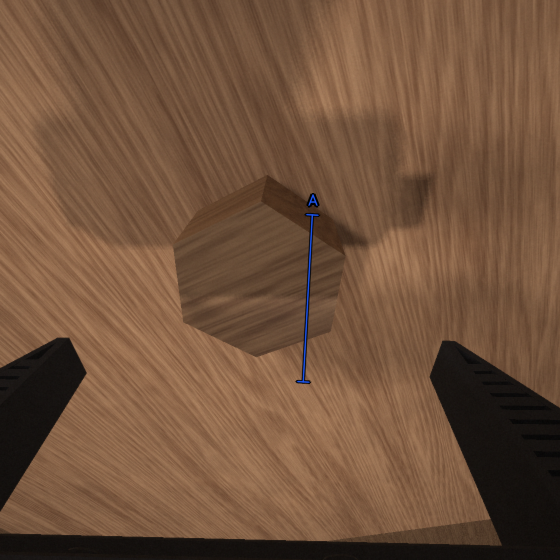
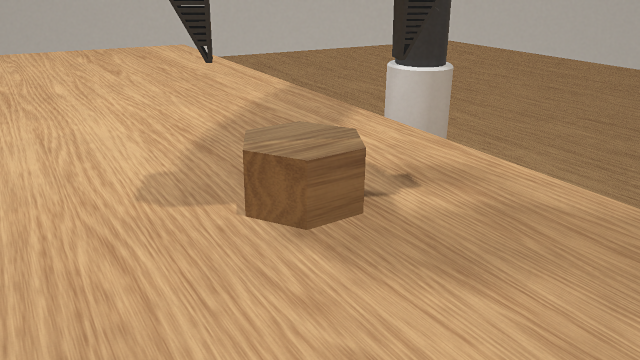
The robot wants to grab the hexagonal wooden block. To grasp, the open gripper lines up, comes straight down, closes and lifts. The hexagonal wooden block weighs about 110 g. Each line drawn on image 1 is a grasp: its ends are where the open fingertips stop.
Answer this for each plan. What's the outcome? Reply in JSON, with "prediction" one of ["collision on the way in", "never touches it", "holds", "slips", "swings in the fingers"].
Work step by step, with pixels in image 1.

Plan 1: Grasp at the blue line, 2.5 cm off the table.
Open fingertips: [312, 214] and [303, 381]
Way in: a finger hits the hexagonal wooden block at [295, 223].
Answer: {"prediction": "collision on the way in"}
